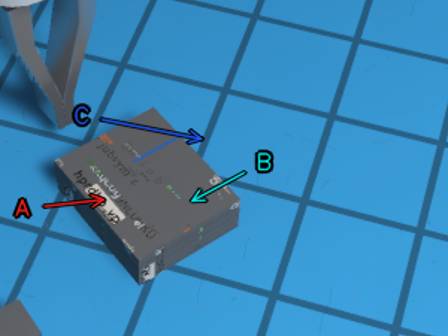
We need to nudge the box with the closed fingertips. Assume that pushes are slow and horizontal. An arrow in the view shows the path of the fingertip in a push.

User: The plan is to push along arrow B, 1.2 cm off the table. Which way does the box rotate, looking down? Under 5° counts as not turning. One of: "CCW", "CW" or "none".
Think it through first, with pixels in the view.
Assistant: The push goes from [244, 172] to [192, 200].
In the view, it goes mostly left.
The center of mass is at [146, 193].
The push's line passes below the center of mass.
Pushing left, below the center of mass, turns it clockwise.
Answer: CW
